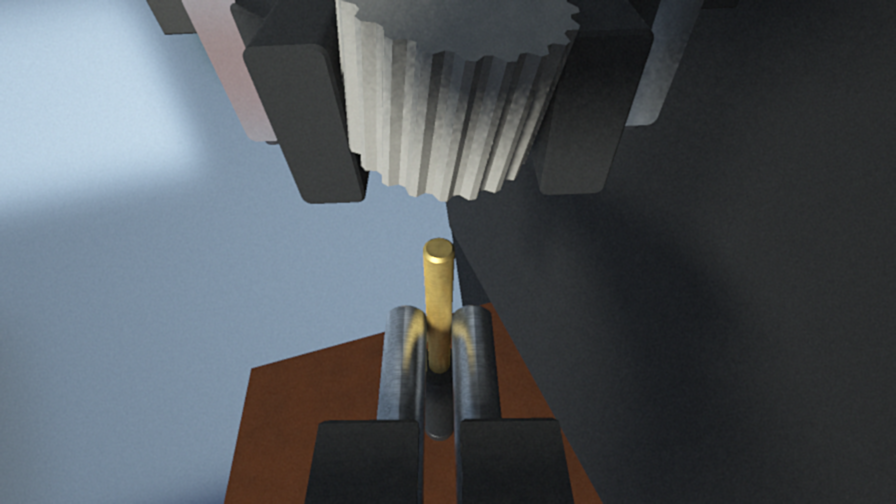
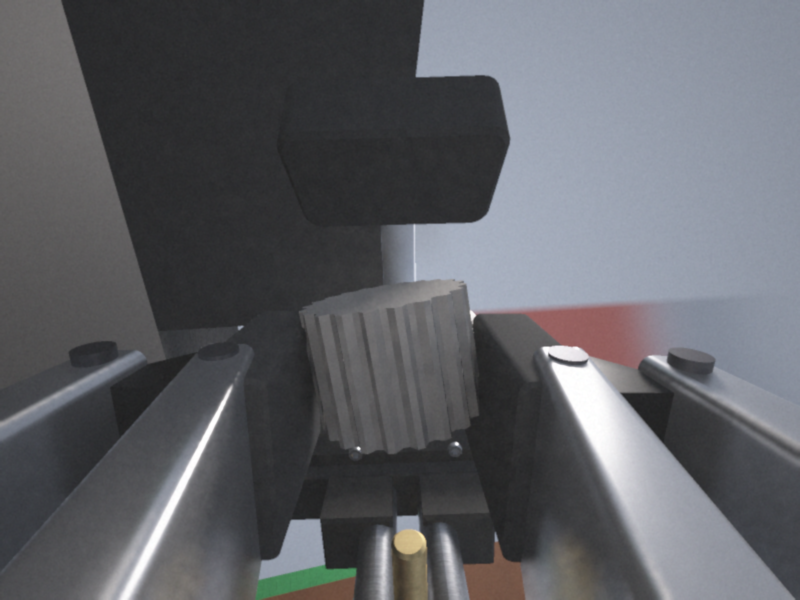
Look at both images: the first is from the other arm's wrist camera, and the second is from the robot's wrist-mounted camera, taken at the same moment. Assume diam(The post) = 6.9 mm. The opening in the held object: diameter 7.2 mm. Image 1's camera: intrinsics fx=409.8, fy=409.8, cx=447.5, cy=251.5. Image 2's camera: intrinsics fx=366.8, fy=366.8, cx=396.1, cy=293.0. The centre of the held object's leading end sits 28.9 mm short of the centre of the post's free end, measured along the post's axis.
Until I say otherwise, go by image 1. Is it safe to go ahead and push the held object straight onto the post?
No. Tilt the held object's back end 7 degrees to the left and 4 degrees further from the camera, pivoting on its leading end. Then guide it straight on.

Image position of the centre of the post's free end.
(439, 248)

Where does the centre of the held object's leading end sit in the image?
(439, 132)

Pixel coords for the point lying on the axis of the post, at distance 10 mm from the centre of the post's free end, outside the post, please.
(438, 215)

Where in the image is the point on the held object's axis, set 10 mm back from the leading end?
(448, 74)

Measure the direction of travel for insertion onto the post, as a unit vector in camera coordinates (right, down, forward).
[-0.02, 0.62, 0.79]

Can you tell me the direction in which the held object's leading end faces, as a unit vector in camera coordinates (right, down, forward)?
[-0.14, 0.55, 0.82]

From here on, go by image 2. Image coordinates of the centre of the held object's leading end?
(402, 407)

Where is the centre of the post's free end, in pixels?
(408, 541)

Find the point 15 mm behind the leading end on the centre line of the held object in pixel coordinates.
(388, 326)

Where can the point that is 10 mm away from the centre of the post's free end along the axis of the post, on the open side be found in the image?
(406, 497)

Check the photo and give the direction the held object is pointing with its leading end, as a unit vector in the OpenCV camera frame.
[0.16, 0.98, 0.14]

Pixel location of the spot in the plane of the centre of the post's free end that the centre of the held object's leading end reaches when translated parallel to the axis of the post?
(407, 541)

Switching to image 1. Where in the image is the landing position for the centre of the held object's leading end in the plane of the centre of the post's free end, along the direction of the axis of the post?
(439, 247)
